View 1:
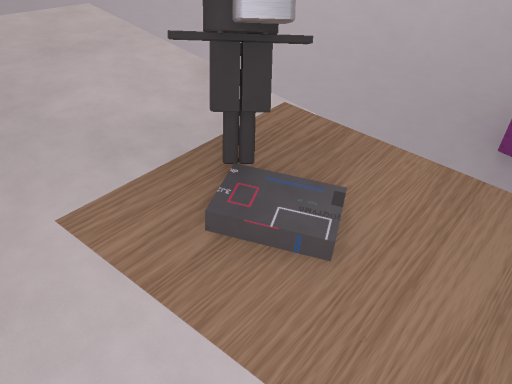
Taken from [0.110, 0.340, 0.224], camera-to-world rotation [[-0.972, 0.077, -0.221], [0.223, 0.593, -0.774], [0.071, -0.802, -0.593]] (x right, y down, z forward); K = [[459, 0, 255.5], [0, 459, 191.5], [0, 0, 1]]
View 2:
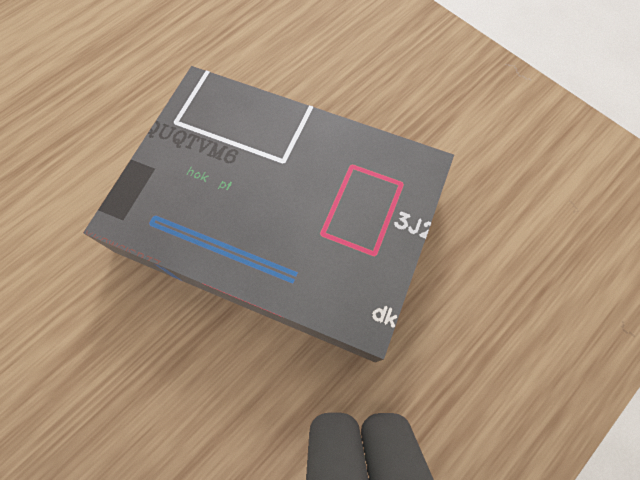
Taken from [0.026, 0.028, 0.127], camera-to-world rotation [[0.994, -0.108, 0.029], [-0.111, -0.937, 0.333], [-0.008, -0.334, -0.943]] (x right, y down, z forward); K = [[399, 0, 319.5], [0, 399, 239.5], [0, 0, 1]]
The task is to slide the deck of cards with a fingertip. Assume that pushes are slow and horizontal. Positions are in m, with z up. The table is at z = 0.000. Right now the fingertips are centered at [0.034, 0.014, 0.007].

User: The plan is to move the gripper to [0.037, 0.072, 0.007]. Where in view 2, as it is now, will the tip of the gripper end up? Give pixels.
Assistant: [343, 233]

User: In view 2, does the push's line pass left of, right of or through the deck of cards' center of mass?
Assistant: Right of it

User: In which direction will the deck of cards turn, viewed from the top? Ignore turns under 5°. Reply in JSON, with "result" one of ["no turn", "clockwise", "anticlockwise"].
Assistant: {"result": "anticlockwise"}
